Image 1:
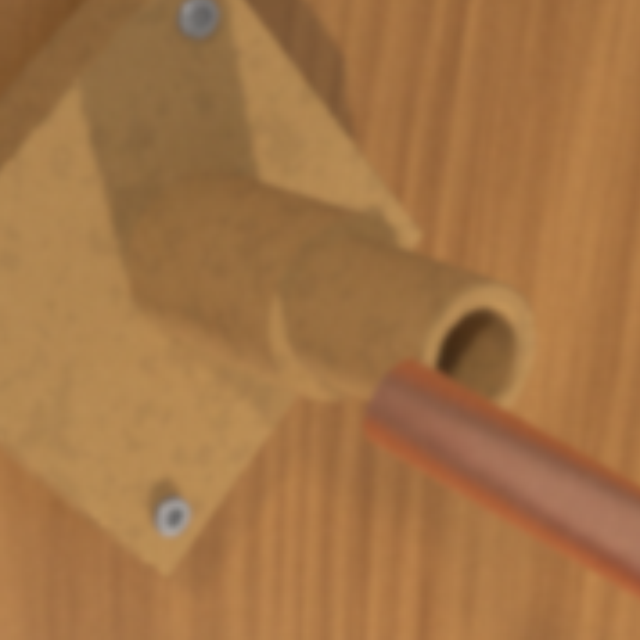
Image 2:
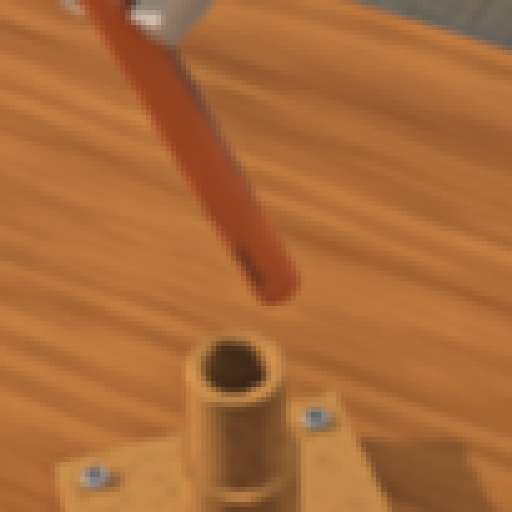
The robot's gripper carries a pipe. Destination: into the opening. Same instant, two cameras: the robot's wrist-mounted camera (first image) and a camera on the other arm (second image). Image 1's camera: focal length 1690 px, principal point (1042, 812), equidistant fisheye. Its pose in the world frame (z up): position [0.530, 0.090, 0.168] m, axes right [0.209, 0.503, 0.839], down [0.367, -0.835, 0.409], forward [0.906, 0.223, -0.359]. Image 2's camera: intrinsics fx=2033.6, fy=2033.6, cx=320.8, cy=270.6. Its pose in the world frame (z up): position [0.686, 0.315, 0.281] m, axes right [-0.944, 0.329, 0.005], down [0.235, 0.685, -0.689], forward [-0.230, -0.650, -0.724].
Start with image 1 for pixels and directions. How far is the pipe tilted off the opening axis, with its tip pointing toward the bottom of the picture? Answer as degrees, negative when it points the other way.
-6
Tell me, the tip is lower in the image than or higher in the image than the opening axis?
lower
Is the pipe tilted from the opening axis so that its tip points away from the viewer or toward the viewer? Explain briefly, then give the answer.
If it were straight, the pipe would be seen about 43° from end-on
It's seen about 62° from end-on
Its rear end leans 62 - 43 = 19° away from the viewer, so its tip points toward the viewer
Answer: toward
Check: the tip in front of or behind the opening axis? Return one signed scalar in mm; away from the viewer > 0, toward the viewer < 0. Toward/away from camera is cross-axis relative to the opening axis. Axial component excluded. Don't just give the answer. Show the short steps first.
Image 1: tip at (394, 400), opening at (479, 360)
Image 2: tip at (276, 284), opening at (236, 366)
Let g be the gap along the axis, d the offset away from image 1's camera, and s the offset downward in image 1
s ≈ 5.9 mm
In image 1 it looks -5.4 mm out along the axis: 0.71 g + 0.7 d - 0.02 s = -5.4
In image 2 it looks 11.7 mm out along the axis: 0.66 g - 0.44 d + 0.61 s = 11.7
Solving: g = 4.3 mm, d = -11.9 mm
Answer: -11.9
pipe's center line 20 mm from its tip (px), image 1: (586, 511)
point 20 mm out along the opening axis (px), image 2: (232, 270)
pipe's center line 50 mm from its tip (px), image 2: (150, 63)
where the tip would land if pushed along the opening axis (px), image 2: (276, 304)
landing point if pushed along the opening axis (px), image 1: (362, 387)
